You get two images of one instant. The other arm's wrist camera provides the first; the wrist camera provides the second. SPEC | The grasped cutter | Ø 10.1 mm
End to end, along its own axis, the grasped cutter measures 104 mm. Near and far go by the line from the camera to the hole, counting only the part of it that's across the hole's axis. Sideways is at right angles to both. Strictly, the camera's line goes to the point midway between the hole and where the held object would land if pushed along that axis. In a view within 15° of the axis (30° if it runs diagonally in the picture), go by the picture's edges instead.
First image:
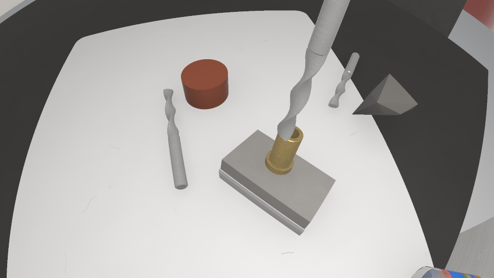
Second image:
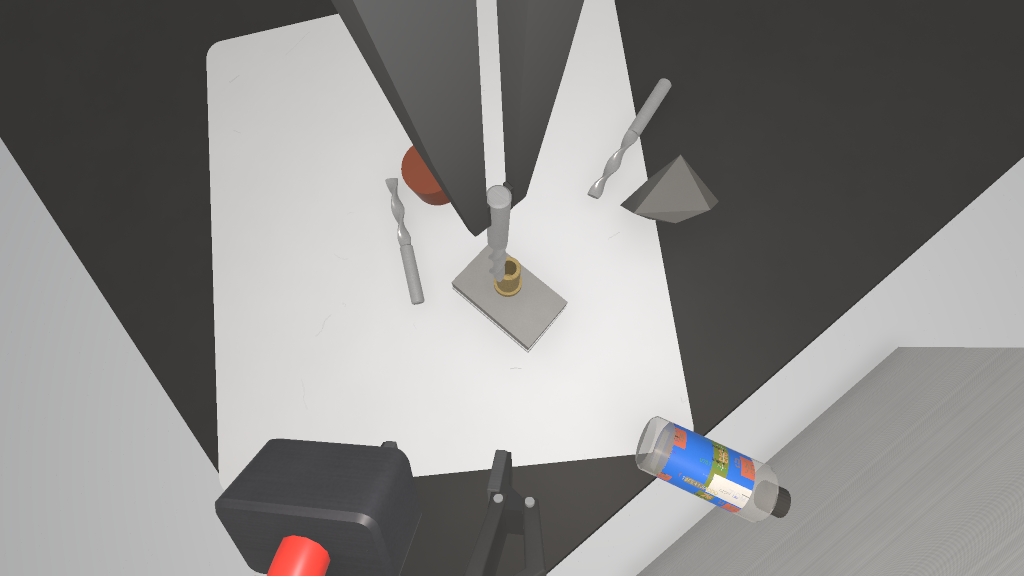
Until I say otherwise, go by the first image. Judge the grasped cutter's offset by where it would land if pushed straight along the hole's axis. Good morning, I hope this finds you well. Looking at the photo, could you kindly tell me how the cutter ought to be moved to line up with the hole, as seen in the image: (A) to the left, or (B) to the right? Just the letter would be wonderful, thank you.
B
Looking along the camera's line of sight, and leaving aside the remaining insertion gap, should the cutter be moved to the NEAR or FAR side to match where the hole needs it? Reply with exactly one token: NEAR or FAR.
FAR
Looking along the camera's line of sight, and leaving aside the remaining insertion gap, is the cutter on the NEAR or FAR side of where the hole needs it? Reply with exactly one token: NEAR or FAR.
NEAR
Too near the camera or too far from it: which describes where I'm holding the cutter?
Too near the camera.
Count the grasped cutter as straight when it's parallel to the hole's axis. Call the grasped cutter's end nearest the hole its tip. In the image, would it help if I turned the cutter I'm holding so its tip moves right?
Yes
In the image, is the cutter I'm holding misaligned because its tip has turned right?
No
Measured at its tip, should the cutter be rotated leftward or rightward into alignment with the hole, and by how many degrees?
Rightward, 2.0°
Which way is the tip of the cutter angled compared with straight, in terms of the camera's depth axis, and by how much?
Away from the camera, 2.0°
